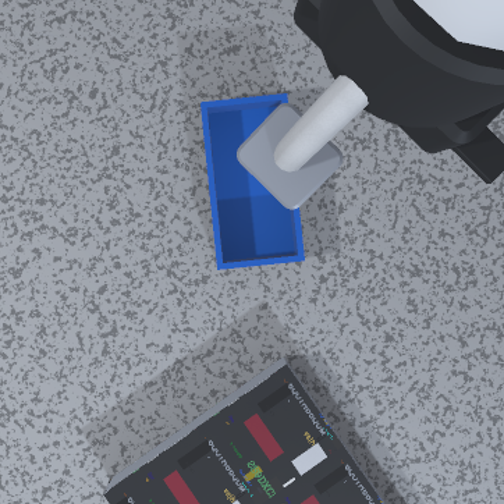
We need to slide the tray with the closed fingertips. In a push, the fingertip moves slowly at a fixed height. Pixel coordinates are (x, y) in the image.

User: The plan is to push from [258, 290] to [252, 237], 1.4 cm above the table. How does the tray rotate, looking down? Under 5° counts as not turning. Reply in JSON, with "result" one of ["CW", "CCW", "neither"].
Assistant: {"result": "neither"}
